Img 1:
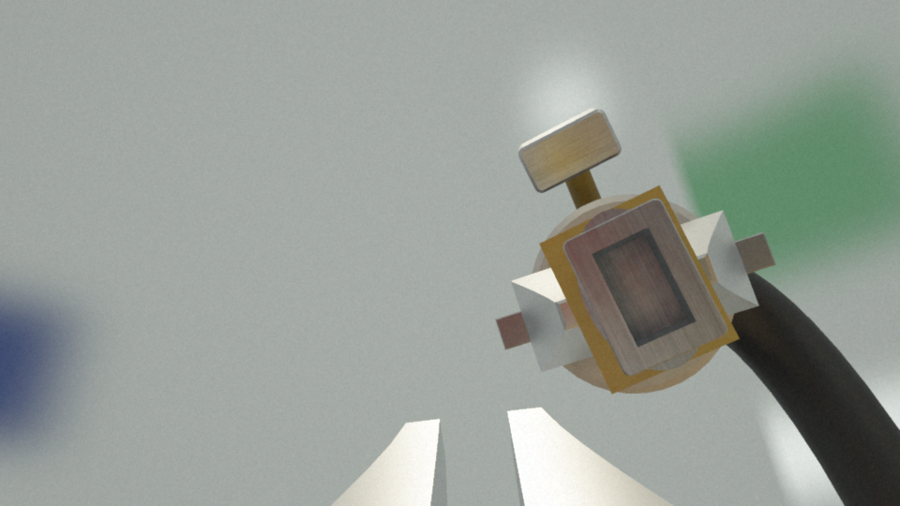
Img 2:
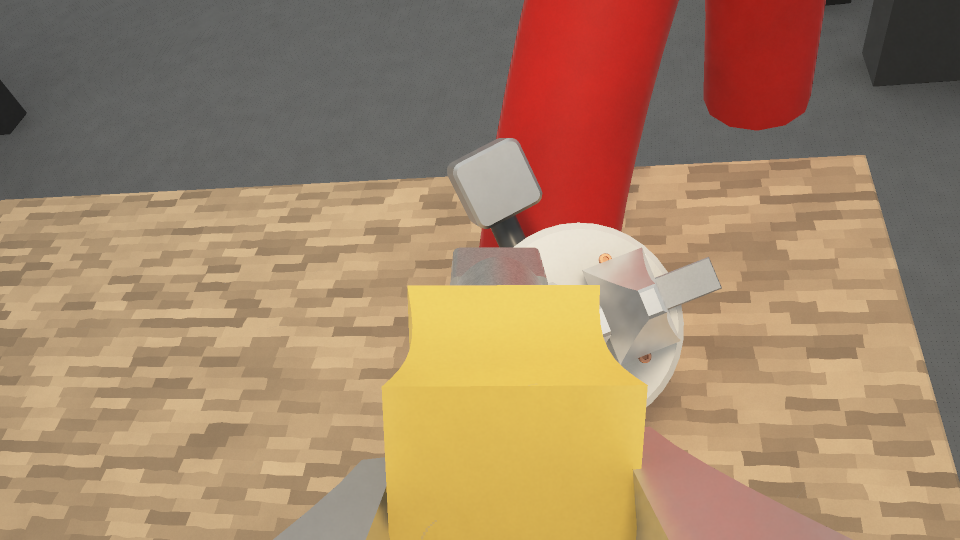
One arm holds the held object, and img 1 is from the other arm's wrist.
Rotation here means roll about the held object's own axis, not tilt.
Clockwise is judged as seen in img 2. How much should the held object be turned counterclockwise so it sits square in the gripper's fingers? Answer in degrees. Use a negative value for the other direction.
7
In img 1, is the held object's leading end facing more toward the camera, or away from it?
toward
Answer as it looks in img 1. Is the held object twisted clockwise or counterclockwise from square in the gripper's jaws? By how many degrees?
7 degrees counterclockwise
